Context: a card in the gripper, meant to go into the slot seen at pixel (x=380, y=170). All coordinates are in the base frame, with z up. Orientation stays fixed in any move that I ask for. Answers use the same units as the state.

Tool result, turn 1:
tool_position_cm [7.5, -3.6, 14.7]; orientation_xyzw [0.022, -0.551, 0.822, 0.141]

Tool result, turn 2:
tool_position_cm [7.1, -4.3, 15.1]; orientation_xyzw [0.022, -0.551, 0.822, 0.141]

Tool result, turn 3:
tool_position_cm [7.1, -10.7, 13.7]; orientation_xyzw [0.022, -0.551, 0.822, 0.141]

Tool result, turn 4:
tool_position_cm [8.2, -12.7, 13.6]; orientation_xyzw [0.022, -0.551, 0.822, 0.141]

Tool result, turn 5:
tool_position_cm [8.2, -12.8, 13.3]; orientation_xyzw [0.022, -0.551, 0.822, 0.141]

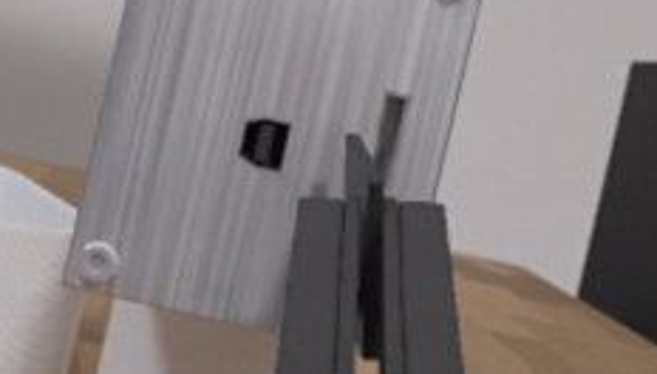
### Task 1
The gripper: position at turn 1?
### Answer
[7.5, -3.6, 14.7]
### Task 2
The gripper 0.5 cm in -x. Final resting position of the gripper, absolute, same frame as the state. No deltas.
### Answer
[7.7, -12.8, 13.3]
